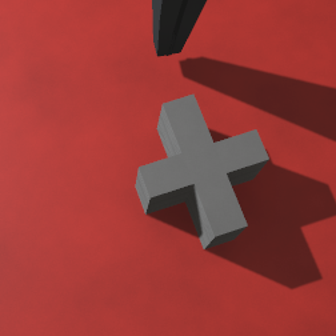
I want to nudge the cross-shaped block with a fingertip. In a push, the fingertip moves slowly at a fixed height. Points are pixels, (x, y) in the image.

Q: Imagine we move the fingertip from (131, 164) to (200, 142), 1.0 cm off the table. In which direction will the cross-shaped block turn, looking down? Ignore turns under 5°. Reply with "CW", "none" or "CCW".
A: CW
